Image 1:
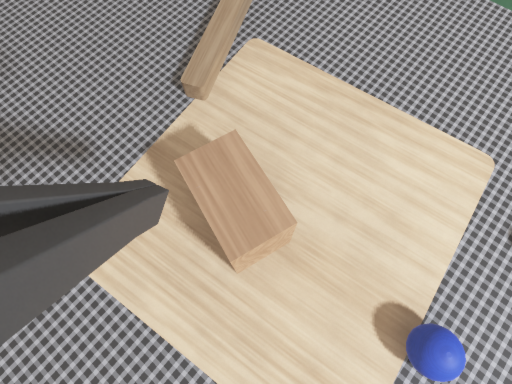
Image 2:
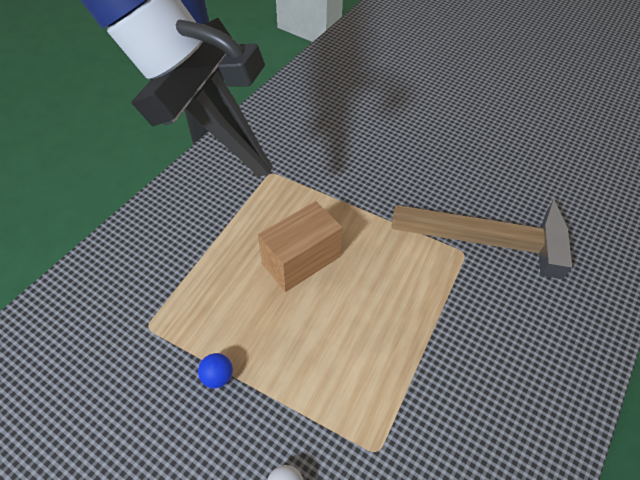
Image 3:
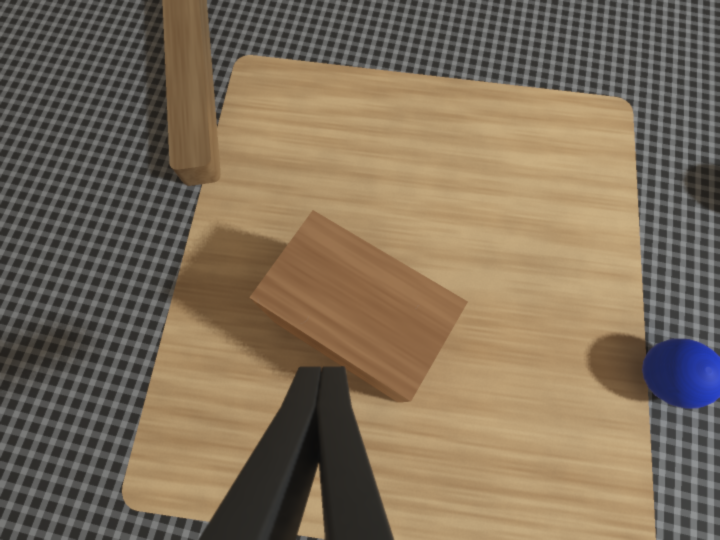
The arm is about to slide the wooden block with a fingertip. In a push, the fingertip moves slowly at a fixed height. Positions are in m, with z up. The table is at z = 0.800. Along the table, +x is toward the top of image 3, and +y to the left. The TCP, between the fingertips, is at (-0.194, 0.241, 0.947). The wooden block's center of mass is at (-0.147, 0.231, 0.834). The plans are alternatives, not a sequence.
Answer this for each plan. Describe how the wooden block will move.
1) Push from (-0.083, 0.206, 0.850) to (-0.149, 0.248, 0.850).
It slides, and turns counterclockwise by about 40° (seen from above).
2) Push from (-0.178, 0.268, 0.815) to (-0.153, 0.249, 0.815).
It slides, and turns clockwise by about 15° (seen from above).
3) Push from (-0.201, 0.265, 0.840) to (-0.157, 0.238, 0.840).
It slides along with almost no turn.
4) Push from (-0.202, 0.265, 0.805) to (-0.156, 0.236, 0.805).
It slides along with almost no turn.
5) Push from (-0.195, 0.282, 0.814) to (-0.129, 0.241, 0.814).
It slides, and turns clockwise by about 40° (seen from above).
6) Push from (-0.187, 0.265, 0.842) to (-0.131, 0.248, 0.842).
It slides, and turns clockwise by about 40° (seen from above).
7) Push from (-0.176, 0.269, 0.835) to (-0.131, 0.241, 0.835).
It slides, and turns clockwise by about 35° (seen from above).
